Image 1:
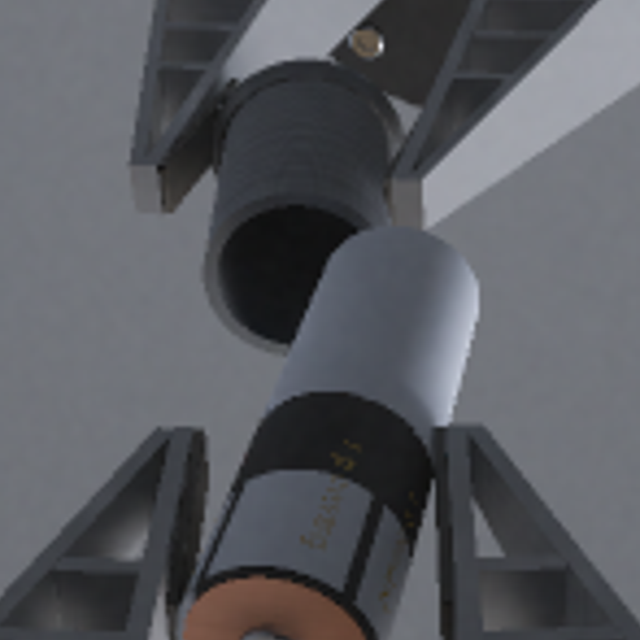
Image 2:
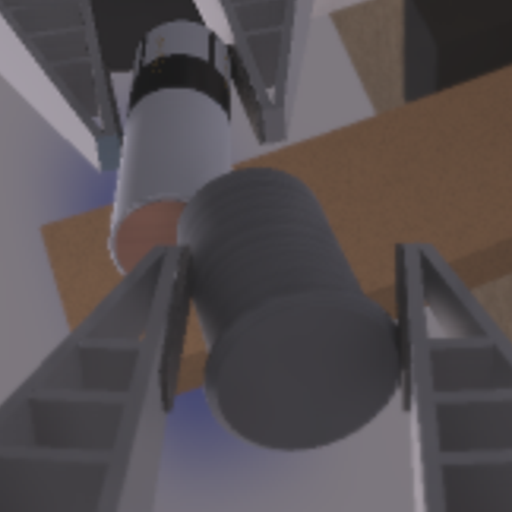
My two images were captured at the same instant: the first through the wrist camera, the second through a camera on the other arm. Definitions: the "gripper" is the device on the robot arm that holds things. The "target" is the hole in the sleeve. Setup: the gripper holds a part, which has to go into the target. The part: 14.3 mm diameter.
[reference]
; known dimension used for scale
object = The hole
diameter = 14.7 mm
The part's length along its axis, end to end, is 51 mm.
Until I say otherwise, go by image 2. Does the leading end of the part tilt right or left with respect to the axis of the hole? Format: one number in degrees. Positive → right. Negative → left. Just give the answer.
-10.3
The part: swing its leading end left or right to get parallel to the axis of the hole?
Right
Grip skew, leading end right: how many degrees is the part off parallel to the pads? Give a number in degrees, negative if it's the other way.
-10.1
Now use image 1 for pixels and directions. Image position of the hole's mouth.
(298,277)
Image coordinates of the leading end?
(401,293)
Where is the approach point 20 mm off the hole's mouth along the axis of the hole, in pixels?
(289,394)
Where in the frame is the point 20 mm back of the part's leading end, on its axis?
(359,413)
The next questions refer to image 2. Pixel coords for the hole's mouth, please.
(250,231)
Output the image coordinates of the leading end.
(170,247)
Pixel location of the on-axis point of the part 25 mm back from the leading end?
(177,144)
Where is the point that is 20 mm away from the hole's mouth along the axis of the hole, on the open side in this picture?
(219,150)
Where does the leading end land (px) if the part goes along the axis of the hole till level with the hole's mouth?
(172,253)
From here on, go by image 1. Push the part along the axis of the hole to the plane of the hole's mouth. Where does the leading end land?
(401,285)
